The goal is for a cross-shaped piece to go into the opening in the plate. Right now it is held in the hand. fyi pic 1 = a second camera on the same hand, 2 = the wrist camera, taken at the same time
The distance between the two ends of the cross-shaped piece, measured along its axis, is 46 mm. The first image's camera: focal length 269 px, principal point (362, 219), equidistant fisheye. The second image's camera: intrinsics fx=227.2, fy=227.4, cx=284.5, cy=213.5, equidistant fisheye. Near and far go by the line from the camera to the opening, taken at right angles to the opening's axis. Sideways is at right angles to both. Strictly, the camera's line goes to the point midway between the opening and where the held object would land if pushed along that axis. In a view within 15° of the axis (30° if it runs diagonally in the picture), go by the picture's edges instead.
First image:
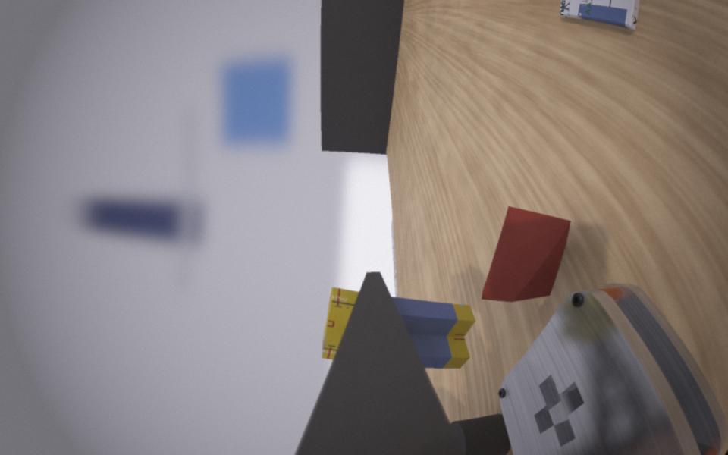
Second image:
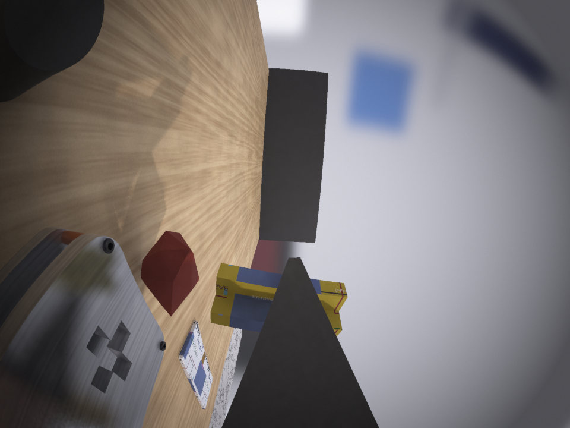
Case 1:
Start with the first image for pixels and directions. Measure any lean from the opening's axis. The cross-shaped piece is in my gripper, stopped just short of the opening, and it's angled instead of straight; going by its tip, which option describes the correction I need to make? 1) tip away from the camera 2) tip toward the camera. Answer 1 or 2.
2
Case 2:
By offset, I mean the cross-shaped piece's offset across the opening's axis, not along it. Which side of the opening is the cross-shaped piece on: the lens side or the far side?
the far side
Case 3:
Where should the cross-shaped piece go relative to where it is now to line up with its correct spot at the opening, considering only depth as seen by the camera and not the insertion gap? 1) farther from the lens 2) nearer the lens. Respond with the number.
2
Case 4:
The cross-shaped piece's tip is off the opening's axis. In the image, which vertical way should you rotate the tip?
Up
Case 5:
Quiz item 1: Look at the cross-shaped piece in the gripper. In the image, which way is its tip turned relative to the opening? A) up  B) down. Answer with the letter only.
B
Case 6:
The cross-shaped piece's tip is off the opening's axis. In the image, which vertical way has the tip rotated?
Down
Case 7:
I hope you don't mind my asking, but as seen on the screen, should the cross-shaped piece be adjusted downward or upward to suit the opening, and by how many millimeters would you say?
Downward, 33.4 mm
